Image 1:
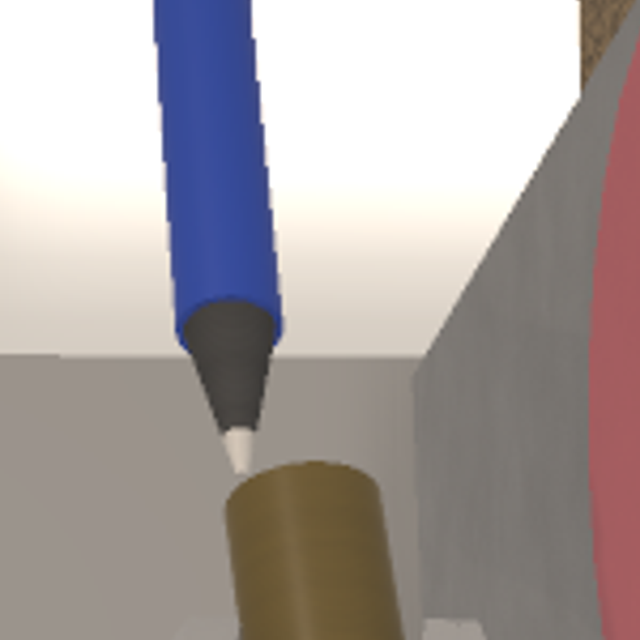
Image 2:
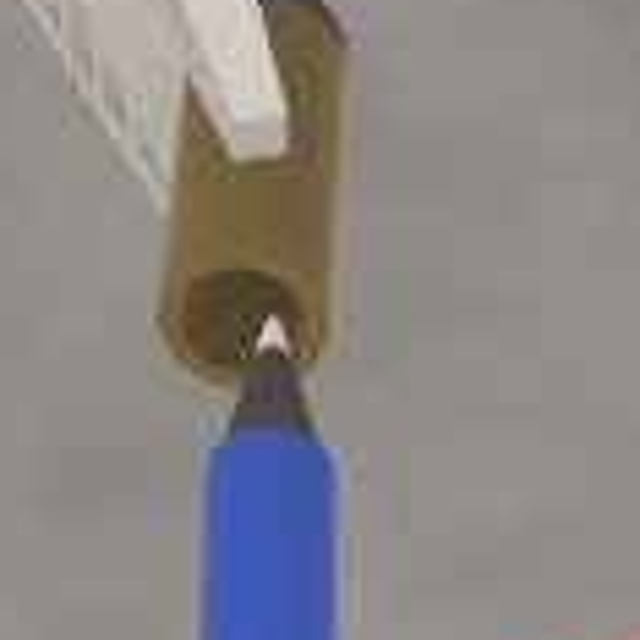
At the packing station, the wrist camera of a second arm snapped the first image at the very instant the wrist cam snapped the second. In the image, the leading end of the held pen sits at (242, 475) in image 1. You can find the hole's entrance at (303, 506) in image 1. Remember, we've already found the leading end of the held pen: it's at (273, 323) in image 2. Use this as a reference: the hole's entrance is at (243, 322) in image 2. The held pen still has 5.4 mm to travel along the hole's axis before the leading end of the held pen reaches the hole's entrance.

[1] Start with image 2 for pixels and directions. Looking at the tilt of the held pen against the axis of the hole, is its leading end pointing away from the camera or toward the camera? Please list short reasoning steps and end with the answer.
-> Leading end at (273, 323)
30 mm back along its center line: (268, 635)
If it were straight, that would be at (248, 622)
The difference has a component of 11.0 px away from the camera
At about 10.72 px/mm, that's 11.0 / 10.72 = 1.0 mm
Its rear end leans asin(1.0 / 30) = 2° that way, so its leading end points toward the camera
Answer: toward

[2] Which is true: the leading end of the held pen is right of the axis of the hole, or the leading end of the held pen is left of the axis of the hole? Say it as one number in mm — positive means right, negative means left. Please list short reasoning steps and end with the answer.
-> Leading end at (273, 323), hole at (243, 322)
Gap along the axis ≈ 5.4 mm
Pushed straight in, it lands at (277, 273)
Its miss has a component of 29.7 px right
Scale that way ≈ 13.58 px/mm
Offset = 29.7 / 13.58 = 2.2 mm
Answer: 2.2

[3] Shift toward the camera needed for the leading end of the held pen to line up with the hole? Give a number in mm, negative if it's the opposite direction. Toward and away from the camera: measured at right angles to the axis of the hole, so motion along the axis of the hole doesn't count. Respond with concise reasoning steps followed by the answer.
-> Image 2: leading end at (273, 323), hole at (243, 322)
Image 1: leading end at (242, 475), hole at (303, 506)
Let g be the gap along the axis, d the offset away from image 2's camera, and s the offset to the right in image 2
s ≈ 2.2 mm
In image 2 it looks -0.2 mm out along the axis: 0.64 g + 0.77 d - 0.01 s = -0.2
In image 1 it looks -4.6 mm across the axis (right is positive): 1.0 d + 0.08 s = -4.6
Solving: g = 5.5 mm, d = -4.8 mm
Answer: -4.8

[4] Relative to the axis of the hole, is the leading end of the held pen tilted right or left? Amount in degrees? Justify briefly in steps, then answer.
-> Leading end at (273, 323)
30 mm back along its center line: (268, 635)
If it were straight, that would be at (248, 622)
The difference has a component of 20.7 px right
At about 14.97 px/mm, that's 20.7 / 14.97 = 1.4 mm
Its rear end leans asin(1.4 / 30) = 3° that way, so its leading end points left
Answer: left, 3 degrees
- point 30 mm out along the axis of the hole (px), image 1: (260, 215)
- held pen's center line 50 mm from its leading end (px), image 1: (204, 37)
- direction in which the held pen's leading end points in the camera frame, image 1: [0.13, 0.88, -0.46]
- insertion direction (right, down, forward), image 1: [0.17, 0.89, -0.42]
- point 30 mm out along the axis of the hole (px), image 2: (217, 612)
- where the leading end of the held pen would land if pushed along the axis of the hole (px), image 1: (249, 530)
